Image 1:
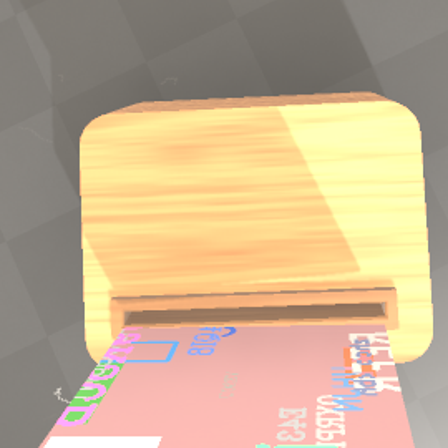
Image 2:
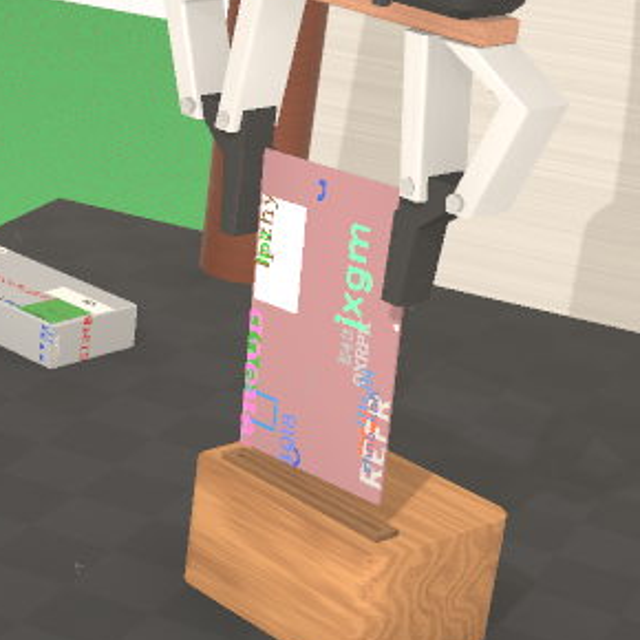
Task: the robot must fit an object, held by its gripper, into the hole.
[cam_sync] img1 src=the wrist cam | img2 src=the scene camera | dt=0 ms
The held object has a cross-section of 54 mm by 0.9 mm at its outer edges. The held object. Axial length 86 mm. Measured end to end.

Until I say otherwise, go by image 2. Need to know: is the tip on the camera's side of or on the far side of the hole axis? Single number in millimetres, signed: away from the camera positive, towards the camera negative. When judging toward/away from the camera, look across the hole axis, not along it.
-0.6

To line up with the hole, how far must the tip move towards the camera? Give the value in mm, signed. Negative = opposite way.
-0.6
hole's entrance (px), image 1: (253, 314)
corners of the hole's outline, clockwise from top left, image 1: (123, 312), (384, 303), (385, 317), (123, 325)

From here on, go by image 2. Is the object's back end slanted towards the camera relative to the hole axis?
no

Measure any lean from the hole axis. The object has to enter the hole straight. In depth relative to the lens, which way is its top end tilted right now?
Away from the lens

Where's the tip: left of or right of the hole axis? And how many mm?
left, 0.6 mm
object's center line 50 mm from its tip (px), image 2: (324, 300)
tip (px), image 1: (252, 328)
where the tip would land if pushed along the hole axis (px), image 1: (253, 318)
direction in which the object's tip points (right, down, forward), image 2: [-0.02, 0.93, 0.37]
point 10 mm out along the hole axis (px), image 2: (312, 457)
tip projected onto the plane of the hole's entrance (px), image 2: (305, 490)

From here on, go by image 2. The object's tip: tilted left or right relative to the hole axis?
right
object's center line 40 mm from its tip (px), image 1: (228, 427)
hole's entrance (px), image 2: (307, 489)
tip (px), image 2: (307, 472)
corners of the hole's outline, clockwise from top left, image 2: (235, 453), (242, 451), (384, 528), (377, 530)
